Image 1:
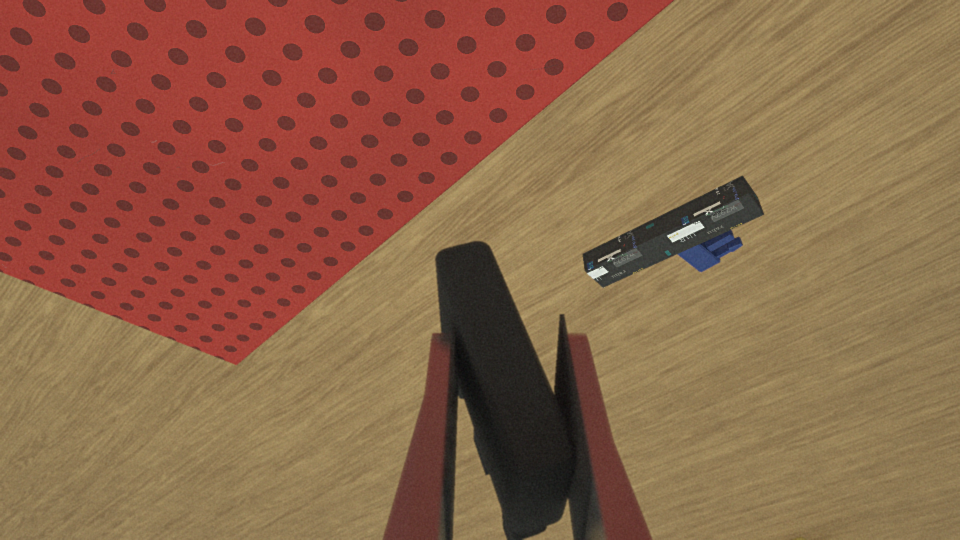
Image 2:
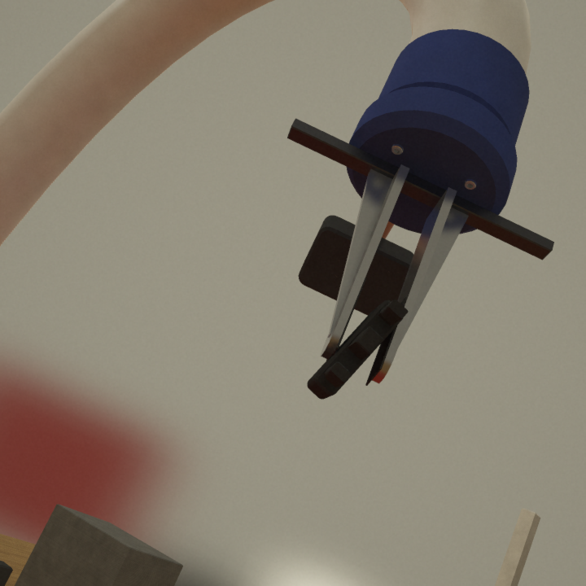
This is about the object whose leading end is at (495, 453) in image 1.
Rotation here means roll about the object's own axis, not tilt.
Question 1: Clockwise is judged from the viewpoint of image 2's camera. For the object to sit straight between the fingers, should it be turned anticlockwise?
Yes

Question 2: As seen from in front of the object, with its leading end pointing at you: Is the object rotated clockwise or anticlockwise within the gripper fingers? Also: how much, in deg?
Clockwise, 18°

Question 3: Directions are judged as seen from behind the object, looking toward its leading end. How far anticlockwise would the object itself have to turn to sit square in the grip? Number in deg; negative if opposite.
-18

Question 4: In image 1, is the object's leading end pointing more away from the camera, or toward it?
Away
